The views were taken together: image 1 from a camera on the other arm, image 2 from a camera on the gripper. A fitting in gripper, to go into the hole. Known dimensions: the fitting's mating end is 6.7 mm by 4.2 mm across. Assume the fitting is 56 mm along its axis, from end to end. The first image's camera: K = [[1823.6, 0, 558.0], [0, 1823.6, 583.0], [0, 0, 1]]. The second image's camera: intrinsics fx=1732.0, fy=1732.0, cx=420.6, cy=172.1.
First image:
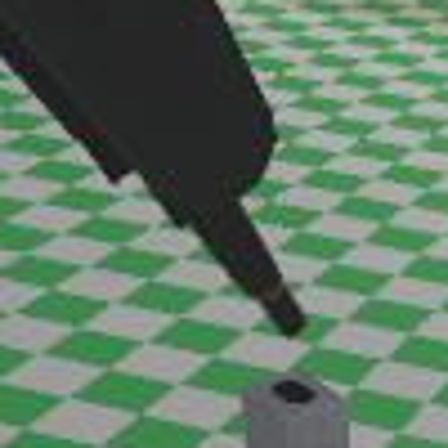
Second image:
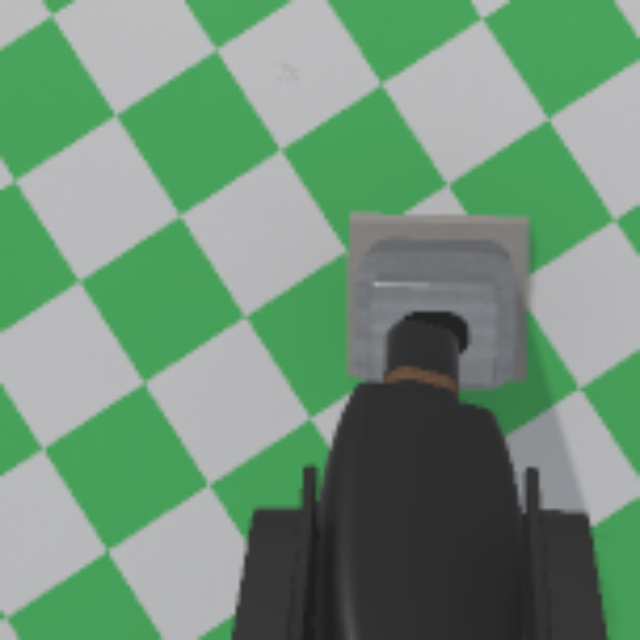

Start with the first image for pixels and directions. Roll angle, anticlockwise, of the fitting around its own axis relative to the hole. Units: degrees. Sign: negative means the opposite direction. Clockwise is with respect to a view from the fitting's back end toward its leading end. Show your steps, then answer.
Across its leading end, its midline runs from (278, 329) to (304, 313)
Matched to the hole, that would run from (280, 331) to (302, 311)
So it's rolled about 16° clockwise
Answer: -16
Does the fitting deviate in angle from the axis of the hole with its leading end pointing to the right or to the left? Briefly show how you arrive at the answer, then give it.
Leading end at (291, 321)
10 mm back along its center line: (256, 270)
If it were straight, that would be at (287, 252)
The difference has a component of 31.8 px to the left
At about 7.7 px/mm, that's 31.8 / 7.7 = 4.1 mm
Its back end leans asin(4.1 / 10) = 24° that way, so its leading end points to the right
Answer: Right
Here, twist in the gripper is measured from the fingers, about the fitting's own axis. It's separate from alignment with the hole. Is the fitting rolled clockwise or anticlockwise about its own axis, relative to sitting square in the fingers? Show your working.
Across its leading end, its midline runs from (278, 329) to (304, 313)
Square in the fingers, that would run from (280, 331) to (302, 311)
So it's rolled about 16° clockwise
Answer: Clockwise
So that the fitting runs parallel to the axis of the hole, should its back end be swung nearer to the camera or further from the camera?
Further
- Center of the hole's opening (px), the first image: (293, 392)
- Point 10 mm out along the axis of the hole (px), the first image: (289, 325)
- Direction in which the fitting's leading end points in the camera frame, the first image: [0.35, 0.56, 0.75]
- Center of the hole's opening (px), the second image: (433, 335)
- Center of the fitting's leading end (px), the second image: (422, 340)
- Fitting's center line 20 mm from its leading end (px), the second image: (420, 490)
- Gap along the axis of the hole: 10.1 mm
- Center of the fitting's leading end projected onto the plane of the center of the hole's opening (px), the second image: (424, 326)
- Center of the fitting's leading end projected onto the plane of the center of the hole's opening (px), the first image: (295, 388)
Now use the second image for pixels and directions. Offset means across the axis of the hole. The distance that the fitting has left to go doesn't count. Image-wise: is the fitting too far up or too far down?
Too far up
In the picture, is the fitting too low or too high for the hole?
It's too high in the picture.
